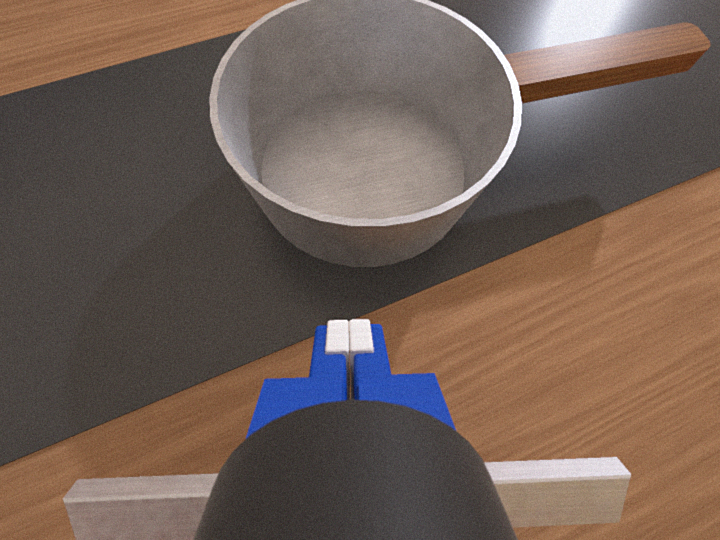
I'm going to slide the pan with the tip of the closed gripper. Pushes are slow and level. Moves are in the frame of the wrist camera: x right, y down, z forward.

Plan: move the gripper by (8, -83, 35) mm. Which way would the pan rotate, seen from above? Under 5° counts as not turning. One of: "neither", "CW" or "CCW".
neither
